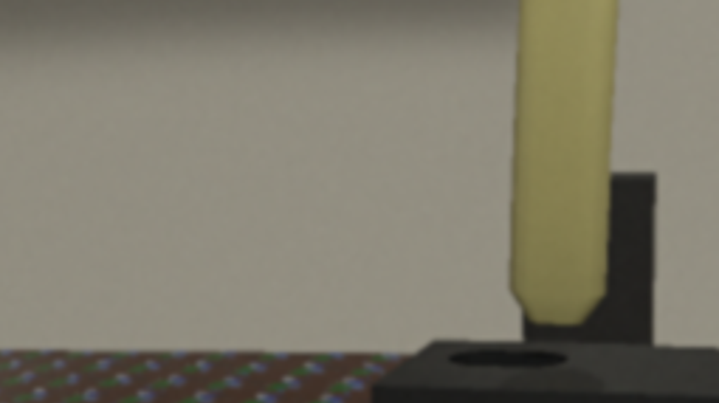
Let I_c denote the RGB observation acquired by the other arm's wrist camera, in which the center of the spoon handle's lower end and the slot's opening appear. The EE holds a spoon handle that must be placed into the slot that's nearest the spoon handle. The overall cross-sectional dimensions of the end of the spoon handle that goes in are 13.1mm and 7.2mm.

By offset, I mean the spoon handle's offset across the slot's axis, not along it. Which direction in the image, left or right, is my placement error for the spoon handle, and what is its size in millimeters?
Right, 6.6 mm

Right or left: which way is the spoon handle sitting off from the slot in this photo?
right

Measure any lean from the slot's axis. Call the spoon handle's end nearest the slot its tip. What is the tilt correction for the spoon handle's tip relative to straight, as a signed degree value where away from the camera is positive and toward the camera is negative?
-3.7°

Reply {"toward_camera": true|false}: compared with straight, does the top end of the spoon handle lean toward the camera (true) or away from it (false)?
{"toward_camera": true}
